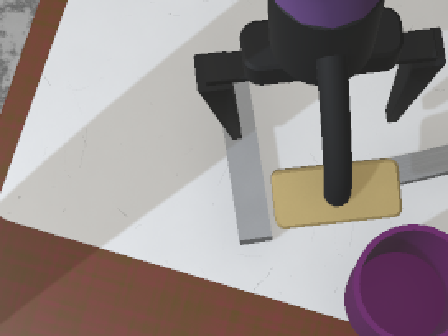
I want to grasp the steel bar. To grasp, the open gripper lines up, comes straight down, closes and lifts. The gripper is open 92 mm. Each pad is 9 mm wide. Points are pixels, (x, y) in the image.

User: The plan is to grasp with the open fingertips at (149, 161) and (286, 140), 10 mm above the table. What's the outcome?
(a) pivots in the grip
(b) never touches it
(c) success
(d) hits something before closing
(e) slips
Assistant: c
